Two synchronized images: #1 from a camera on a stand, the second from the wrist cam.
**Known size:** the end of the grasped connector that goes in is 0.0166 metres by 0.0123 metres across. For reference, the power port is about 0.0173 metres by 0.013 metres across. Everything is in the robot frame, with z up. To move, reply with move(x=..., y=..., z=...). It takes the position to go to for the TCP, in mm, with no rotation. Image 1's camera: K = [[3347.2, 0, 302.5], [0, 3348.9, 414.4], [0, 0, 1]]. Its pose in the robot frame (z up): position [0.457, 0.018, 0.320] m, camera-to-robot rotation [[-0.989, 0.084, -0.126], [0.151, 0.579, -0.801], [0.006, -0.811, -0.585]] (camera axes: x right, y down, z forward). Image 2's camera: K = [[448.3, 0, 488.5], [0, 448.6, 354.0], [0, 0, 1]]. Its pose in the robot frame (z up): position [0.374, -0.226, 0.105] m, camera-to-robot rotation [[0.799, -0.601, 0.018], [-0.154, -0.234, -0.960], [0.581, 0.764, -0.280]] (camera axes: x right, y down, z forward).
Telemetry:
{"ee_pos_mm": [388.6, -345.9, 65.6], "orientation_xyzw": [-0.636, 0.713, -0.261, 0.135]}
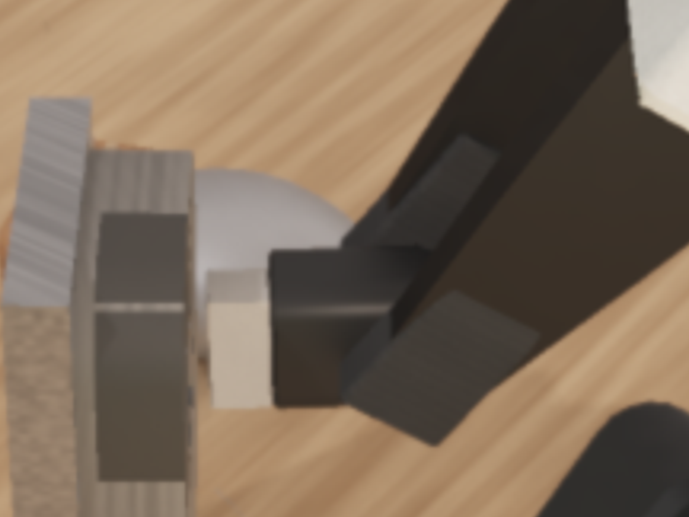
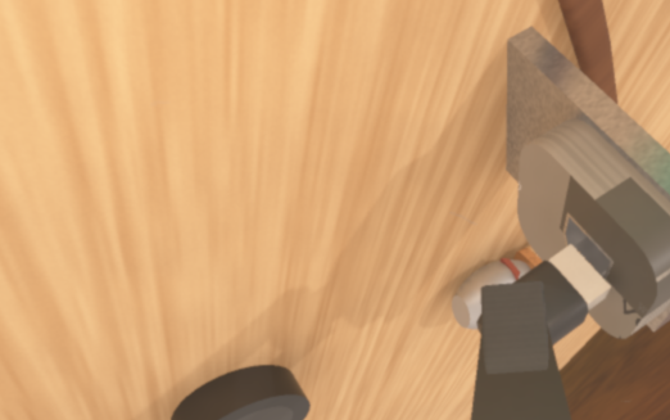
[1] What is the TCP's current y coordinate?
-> -345.9 mm

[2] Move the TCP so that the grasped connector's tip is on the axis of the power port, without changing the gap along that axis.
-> move(x=389.2, y=-342.1, z=60.8)

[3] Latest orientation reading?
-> [-0.636, 0.713, -0.261, 0.135]
